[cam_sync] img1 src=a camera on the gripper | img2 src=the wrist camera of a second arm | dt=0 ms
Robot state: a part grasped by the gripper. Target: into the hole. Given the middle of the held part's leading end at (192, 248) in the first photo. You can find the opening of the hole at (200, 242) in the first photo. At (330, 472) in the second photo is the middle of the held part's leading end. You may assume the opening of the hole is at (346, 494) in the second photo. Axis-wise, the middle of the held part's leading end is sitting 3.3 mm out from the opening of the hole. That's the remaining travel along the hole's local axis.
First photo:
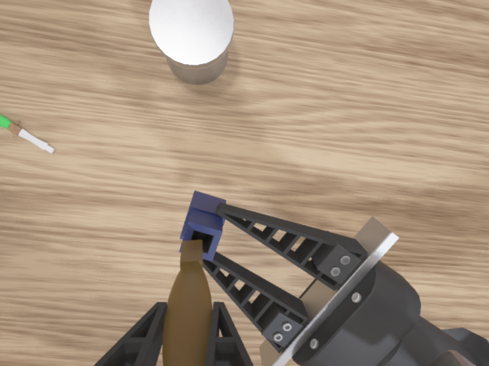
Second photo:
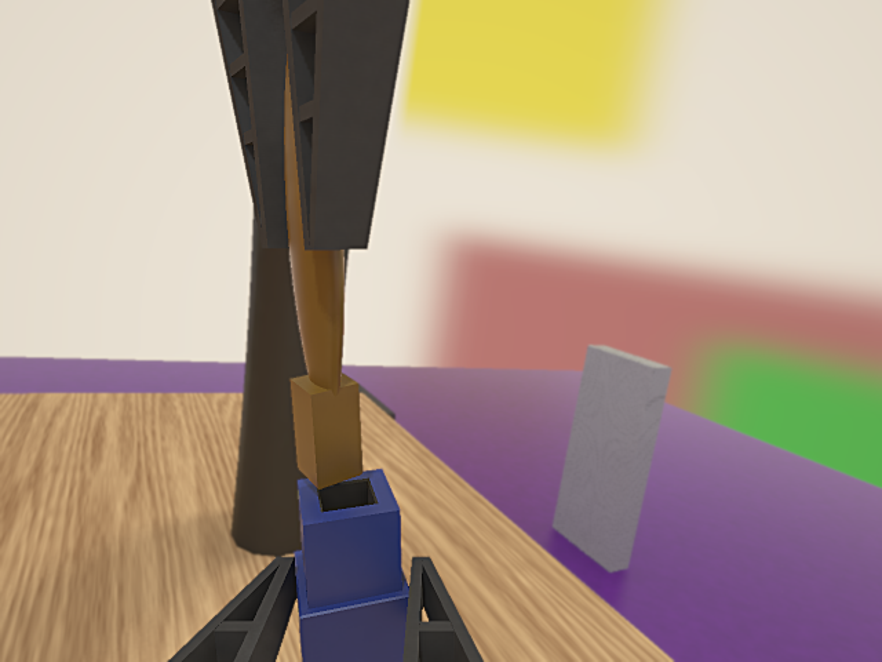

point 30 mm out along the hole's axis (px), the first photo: (195, 279)
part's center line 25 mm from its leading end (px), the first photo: (190, 282)
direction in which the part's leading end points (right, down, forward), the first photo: [-0.12, -0.32, 0.94]
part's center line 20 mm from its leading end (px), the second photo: (323, 367)
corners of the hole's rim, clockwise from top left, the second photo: (318, 486), (367, 479), (376, 502), (323, 510)
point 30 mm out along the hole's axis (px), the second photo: (339, 329)
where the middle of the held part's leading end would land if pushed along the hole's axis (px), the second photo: (331, 488)
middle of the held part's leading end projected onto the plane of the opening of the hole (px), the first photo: (193, 244)

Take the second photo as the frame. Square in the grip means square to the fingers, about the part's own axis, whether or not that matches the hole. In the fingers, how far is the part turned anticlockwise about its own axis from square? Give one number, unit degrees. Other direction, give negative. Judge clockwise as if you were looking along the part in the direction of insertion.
0

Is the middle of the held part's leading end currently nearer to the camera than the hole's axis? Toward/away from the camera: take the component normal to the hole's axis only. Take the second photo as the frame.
no

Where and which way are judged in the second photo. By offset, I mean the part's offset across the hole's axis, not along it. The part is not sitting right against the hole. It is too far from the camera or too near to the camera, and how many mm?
Too far from the camera, by 2.5 mm.

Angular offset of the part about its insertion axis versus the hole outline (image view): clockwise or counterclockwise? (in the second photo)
counterclockwise

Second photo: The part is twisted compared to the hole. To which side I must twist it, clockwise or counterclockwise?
Clockwise

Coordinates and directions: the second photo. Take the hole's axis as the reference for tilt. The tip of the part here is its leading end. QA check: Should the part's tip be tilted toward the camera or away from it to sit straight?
The tip should be tilted 4° toward the camera.

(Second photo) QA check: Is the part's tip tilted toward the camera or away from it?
The tip is tilted 4° away from the camera.

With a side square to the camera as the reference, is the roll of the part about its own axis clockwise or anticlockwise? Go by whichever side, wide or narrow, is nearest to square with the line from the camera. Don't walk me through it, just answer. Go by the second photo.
anticlockwise

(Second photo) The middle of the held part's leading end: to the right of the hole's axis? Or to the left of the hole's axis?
left

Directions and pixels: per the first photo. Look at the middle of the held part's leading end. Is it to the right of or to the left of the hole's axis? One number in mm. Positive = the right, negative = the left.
-3.0

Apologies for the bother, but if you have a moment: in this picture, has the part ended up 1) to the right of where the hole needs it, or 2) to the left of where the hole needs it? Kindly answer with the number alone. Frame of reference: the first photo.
2
